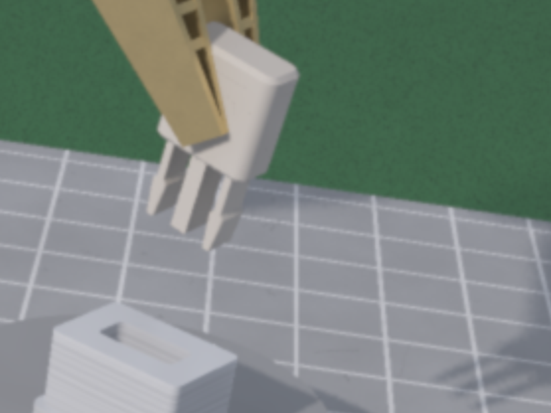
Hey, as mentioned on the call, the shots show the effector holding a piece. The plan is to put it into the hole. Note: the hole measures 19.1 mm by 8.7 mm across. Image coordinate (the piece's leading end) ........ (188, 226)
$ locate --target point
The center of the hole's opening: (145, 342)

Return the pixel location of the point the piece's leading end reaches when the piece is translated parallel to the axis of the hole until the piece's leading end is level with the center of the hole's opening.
(166, 353)
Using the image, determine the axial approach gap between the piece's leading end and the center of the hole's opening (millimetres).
27.8
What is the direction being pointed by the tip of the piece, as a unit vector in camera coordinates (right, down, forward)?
[-0.20, 0.72, 0.66]
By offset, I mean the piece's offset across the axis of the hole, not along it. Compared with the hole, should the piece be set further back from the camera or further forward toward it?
Further back
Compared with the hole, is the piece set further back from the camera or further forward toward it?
Further forward
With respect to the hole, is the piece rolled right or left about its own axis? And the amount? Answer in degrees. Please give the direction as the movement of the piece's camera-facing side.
0°
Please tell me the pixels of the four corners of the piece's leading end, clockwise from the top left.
(145, 211), (168, 201), (230, 240), (208, 251)
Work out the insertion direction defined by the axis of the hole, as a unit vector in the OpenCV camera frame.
[-0.11, 0.82, 0.56]
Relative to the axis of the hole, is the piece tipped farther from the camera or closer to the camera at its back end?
Closer
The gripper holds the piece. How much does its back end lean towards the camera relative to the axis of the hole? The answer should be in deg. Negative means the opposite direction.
7
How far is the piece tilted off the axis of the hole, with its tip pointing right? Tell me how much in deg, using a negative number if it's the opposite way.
-7
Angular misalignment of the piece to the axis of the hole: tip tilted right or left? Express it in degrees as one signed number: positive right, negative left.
-7
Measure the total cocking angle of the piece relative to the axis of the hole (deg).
10
